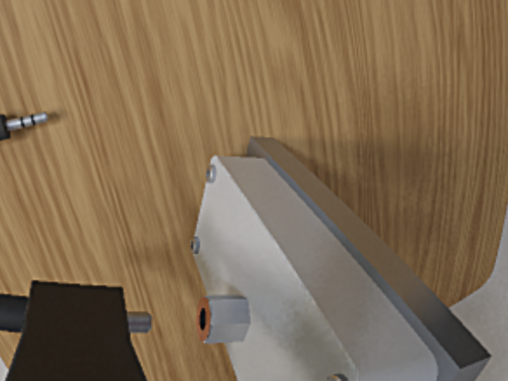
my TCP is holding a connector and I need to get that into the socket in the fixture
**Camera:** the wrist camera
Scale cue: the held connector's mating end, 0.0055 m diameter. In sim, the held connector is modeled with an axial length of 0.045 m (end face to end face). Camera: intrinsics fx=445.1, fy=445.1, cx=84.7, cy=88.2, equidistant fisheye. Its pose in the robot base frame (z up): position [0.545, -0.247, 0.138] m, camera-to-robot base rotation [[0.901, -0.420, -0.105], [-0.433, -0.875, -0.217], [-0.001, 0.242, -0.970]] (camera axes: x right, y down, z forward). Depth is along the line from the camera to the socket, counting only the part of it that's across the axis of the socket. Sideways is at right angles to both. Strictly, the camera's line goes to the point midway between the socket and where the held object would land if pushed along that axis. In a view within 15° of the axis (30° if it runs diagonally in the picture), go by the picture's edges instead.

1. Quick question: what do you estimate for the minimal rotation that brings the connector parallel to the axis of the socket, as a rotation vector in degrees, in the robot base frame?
[0, 0, 0]

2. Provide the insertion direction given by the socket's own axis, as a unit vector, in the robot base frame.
[0.86, -0.51, 0.00]

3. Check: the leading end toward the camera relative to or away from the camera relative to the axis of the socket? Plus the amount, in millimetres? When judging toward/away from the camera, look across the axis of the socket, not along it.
Away, 2.7 mm

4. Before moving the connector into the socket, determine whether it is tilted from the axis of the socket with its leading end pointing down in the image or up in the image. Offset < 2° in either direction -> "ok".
ok

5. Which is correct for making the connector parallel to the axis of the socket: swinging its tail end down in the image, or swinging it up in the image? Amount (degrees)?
0°

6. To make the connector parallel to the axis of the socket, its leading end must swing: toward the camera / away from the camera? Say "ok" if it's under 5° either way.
ok
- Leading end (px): (150, 322)
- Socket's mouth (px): (202, 319)
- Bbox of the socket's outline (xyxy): [199, 307, 206, 330]
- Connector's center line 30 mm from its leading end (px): (24, 314)
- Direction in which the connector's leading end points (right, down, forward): [1.00, 0.09, 0.02]
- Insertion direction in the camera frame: [1.00, 0.09, 0.02]

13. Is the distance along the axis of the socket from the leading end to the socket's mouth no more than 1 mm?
No
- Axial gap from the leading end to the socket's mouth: 12.3 mm
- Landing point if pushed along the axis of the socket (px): (199, 322)
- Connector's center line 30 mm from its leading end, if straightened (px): (24, 314)
